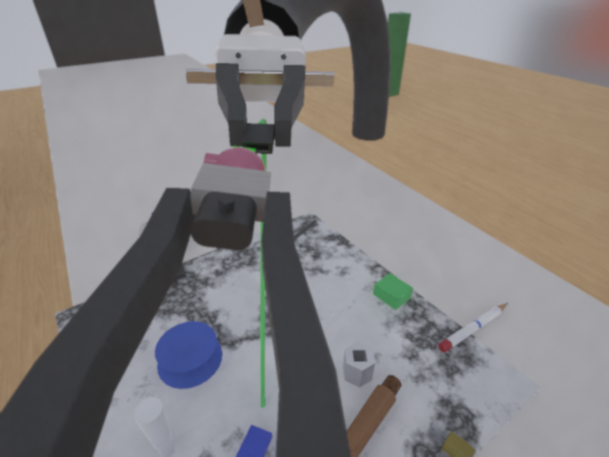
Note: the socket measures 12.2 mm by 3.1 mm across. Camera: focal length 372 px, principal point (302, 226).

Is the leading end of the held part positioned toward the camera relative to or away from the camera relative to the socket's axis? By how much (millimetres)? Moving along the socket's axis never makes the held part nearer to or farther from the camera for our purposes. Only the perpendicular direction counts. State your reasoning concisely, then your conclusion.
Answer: Tip at (244, 149), socket at (257, 148)
Gap along the axis ≈ 0.3 mm
Pushed straight in, it lands at (244, 149)
Its miss has a component of 4.2 px away from the camera
Scale that way ≈ 1.71 px/mm
Offset = 4.2 / 1.71 = 2.5 mm
So: Away, 2.5 mm
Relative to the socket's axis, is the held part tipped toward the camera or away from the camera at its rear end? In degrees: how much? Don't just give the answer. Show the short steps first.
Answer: If it were straight, the held part would be seen about 28° from end-on
It's seen about 22° from end-on
Its rear end leans 28 - 22 = 6° toward the camera, so its tip points away from the camera
So: Toward, 6°
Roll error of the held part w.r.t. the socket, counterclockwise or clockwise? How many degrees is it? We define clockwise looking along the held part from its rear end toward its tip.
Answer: Clockwise, 7°
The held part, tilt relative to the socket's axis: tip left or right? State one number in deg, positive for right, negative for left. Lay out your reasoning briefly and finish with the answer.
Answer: Tip at (244, 149)
50 mm back along its center line: (232, 193)
If it were straight, that would be at (230, 203)
The difference has a component of 0.1 px right
At about 2.44 px/mm, that's 0.1 / 2.44 = 0.0 mm
Its rear end leans asin(0.0 / 50) = 0° that way
So: 0
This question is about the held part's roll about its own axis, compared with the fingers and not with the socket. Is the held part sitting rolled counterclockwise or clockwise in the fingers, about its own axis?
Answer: Clockwise
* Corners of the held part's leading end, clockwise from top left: (234, 146), (254, 148), (254, 152), (234, 149)
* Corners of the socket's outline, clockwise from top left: (245, 145), (268, 145), (268, 151), (245, 150)
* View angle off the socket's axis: 27°
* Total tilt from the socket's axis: 6°
